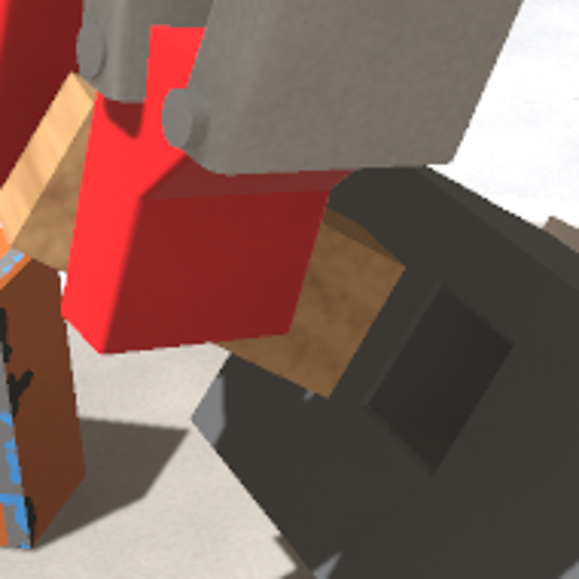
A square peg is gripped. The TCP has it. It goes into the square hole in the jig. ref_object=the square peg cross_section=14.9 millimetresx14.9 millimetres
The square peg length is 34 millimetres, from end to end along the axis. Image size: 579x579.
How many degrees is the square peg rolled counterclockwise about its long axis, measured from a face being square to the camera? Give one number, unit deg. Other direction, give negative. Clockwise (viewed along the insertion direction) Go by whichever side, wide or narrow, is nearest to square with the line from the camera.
-9
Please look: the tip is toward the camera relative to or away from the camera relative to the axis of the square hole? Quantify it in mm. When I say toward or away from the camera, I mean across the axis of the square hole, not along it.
Toward, 1 mm
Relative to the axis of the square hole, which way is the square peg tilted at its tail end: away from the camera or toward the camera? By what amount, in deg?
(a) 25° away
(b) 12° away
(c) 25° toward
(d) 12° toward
b
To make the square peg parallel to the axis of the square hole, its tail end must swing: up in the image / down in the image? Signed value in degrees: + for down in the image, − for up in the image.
2
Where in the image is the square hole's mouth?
[435, 374]
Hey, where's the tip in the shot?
[344, 308]
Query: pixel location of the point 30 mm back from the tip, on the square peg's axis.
[83, 176]
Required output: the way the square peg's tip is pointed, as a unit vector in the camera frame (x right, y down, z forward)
[0.78, 0.45, 0.42]
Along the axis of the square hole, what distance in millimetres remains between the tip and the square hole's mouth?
15 mm
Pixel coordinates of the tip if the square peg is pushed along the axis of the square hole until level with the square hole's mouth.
[447, 356]
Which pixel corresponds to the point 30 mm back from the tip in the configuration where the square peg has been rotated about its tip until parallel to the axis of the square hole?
[101, 195]
